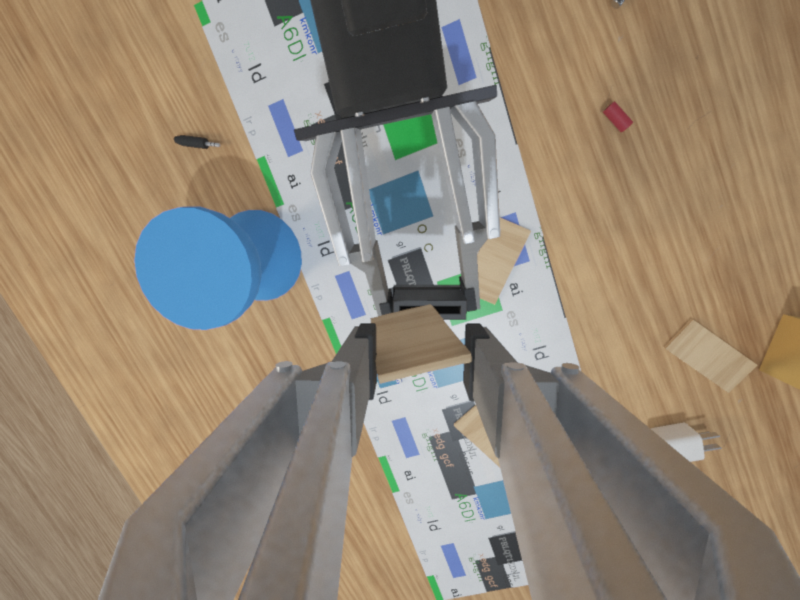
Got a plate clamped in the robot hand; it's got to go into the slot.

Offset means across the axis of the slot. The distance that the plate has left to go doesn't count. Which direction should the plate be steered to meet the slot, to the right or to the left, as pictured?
It should be steered to the right.

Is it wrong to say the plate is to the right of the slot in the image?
Yes

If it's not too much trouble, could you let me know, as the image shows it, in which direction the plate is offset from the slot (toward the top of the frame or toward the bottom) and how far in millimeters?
Toward the top of the frame, 1.1 mm

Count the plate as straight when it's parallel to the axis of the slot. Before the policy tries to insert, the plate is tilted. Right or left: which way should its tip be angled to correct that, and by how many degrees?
Right, 8 degrees

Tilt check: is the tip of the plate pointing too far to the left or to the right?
left

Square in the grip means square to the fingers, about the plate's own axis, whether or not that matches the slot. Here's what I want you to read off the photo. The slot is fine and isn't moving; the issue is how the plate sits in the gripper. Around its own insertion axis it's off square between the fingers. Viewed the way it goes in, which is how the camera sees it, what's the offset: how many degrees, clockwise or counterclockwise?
11 degrees counterclockwise

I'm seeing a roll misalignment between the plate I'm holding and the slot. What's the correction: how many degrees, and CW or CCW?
11° CW

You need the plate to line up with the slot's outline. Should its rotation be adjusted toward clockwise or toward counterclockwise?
It should be adjusted toward clockwise.

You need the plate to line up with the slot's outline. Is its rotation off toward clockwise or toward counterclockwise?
It's off toward counterclockwise.
